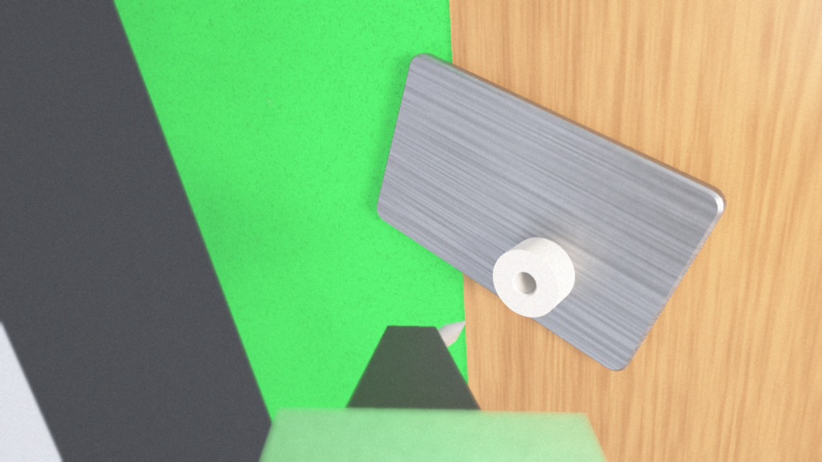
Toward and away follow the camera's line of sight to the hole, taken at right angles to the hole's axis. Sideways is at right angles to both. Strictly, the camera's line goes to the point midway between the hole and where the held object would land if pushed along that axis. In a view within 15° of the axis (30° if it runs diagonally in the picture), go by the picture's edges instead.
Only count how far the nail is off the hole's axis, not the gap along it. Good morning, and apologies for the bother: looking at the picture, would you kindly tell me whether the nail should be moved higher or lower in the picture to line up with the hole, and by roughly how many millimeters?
Lower, by 2 mm

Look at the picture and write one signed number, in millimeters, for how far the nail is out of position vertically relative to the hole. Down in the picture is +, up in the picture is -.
-2 mm

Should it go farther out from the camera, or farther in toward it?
Farther out from the camera, 2 mm.
